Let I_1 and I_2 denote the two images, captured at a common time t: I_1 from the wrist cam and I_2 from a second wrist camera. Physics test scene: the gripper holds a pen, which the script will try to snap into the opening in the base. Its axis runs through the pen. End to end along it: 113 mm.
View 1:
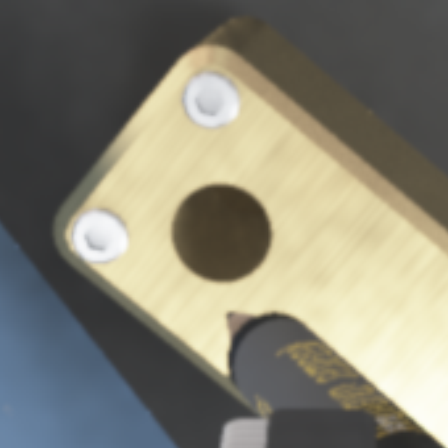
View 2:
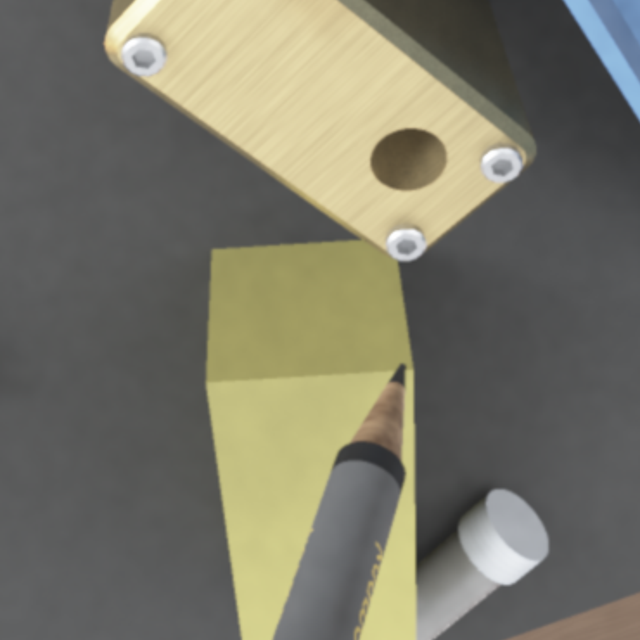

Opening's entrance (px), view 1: (221, 233)
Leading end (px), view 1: (229, 315)
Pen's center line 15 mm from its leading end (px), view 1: (267, 353)
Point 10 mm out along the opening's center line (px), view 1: (212, 250)
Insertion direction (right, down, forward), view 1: [0.00, -0.27, 0.96]
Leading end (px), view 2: (402, 365)
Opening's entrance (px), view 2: (408, 160)
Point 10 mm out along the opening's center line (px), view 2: (415, 200)
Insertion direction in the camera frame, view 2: [-0.03, -0.56, 0.83]
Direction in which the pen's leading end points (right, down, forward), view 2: [0.29, -0.53, 0.80]
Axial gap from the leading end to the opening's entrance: 42.7 mm
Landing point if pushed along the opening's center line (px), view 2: (375, 161)
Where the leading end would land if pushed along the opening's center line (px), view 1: (265, 230)

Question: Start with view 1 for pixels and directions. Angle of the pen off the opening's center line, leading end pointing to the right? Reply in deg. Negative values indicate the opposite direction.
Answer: -18

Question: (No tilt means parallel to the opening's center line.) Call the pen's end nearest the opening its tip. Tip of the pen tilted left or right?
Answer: Left

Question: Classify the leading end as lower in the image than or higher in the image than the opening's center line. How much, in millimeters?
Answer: 0.3 mm higher

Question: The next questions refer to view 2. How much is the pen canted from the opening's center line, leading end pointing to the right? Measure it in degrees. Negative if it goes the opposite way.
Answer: 18

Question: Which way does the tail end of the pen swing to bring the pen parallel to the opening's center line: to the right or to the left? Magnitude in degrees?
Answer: 18° right
